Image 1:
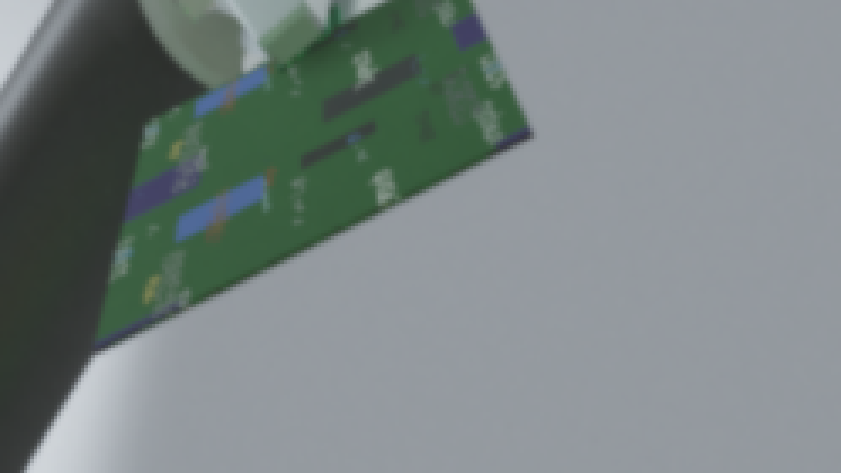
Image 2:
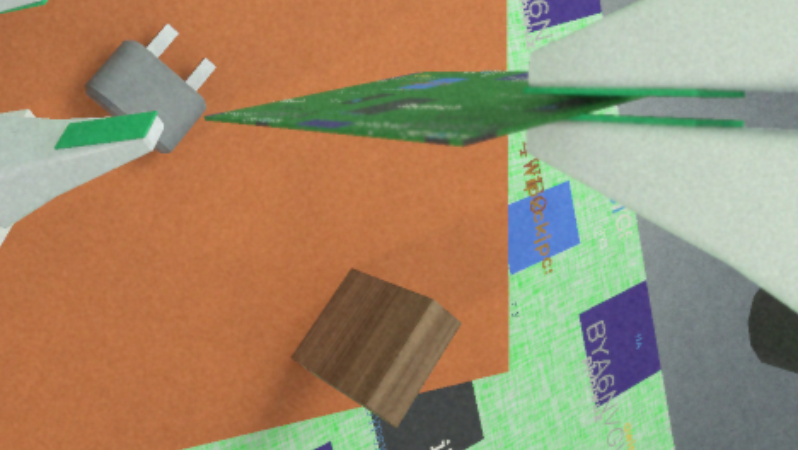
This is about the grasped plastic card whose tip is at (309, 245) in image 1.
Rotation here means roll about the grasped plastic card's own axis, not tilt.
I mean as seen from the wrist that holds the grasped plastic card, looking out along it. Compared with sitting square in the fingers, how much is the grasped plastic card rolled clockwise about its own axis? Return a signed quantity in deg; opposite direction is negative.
-12
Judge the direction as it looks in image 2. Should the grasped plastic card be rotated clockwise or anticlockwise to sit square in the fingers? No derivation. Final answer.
Clockwise
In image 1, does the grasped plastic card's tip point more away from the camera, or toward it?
Toward
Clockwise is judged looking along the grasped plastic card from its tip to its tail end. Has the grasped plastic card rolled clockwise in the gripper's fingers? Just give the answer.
Yes
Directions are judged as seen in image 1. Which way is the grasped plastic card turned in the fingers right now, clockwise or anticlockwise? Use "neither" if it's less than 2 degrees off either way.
Clockwise
